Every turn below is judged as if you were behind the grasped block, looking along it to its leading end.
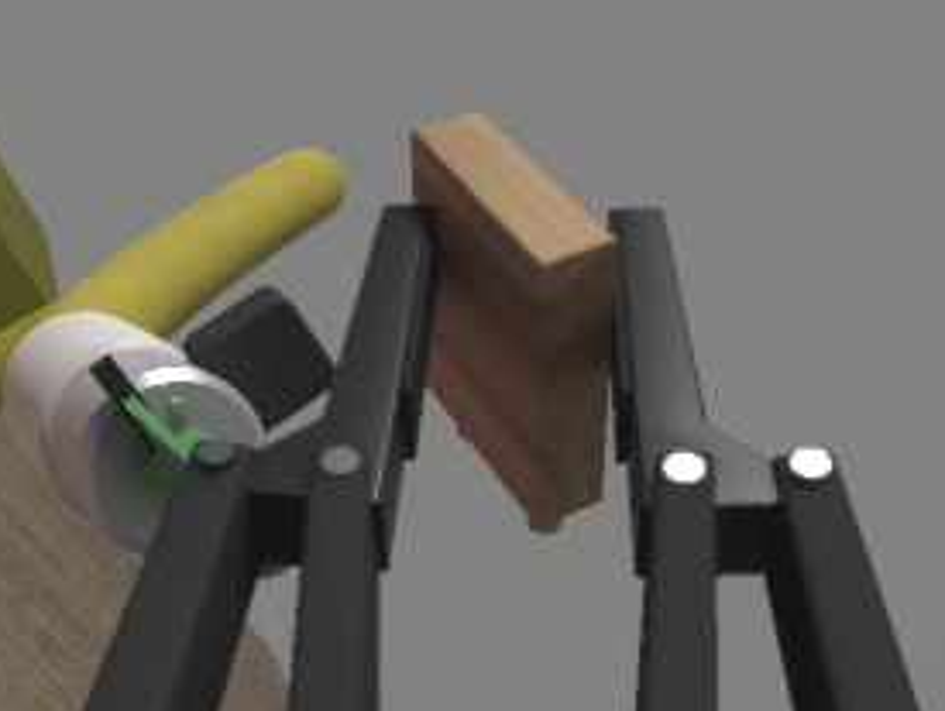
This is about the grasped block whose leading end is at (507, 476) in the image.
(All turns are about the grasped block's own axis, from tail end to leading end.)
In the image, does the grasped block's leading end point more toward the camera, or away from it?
away
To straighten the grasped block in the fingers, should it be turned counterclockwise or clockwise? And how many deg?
clockwise, 31°
